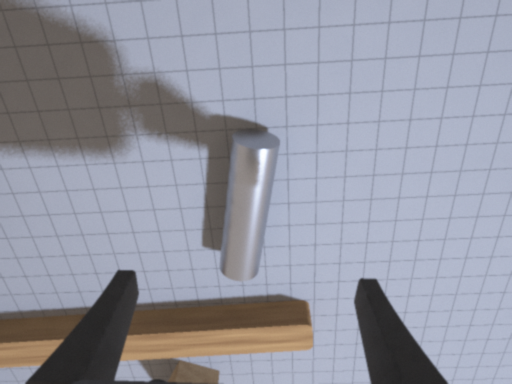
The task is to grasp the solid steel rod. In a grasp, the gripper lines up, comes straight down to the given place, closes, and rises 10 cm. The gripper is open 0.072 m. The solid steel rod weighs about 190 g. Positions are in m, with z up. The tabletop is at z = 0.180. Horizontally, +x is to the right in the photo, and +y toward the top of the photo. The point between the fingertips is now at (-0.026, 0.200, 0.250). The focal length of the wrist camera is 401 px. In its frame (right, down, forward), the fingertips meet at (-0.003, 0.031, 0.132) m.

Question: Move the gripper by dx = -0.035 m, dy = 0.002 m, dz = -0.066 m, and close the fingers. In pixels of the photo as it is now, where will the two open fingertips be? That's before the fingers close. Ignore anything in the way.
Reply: (98, 176) and (252, 182)

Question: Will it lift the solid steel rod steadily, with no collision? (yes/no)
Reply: no

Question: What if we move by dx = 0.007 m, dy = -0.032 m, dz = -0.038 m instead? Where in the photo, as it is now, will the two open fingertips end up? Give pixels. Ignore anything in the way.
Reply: (186, 274) and (345, 280)

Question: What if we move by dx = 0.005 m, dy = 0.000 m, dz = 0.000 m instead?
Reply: (152, 282) and (371, 290)
